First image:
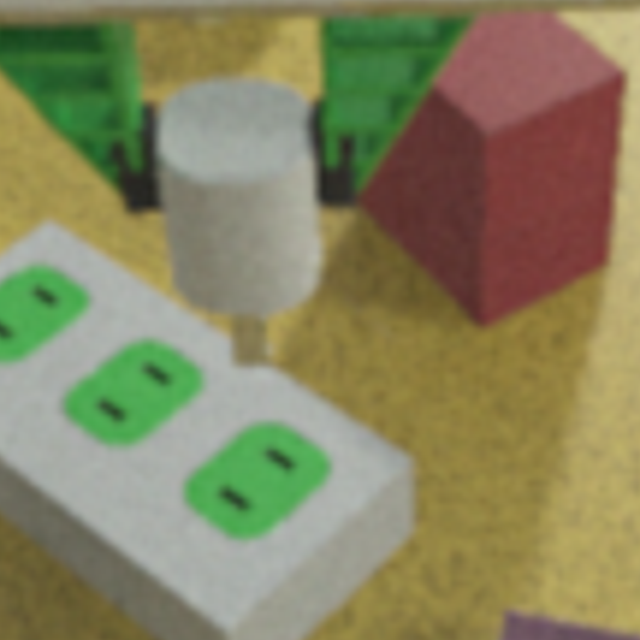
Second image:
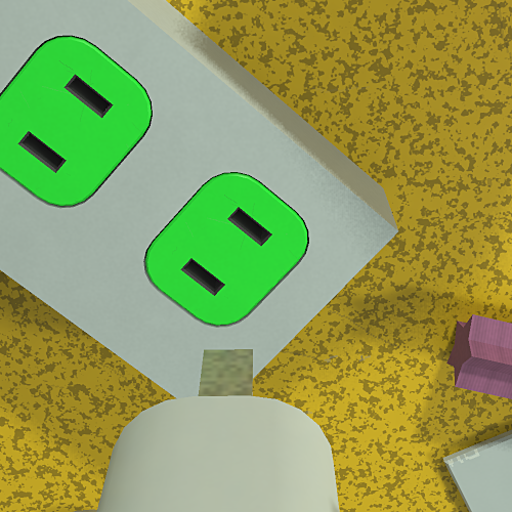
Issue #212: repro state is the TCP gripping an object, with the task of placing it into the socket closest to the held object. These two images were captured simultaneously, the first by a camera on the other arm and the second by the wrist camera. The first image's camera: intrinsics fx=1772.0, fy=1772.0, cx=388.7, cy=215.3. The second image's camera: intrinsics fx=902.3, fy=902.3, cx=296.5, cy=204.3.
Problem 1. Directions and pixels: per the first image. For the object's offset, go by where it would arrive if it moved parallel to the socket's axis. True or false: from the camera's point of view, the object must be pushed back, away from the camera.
True
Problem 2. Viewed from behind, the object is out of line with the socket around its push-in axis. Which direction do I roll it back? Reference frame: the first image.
Clockwise
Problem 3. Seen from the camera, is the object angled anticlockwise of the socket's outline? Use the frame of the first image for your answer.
Yes
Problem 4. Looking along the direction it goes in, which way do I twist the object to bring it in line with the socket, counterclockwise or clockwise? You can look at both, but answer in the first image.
Twist it 41° clockwise.
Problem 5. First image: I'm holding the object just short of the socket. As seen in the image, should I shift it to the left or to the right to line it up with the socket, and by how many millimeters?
To the left, 2.1 mm
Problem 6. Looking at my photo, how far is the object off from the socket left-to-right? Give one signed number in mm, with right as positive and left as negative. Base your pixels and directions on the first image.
+2.1 mm
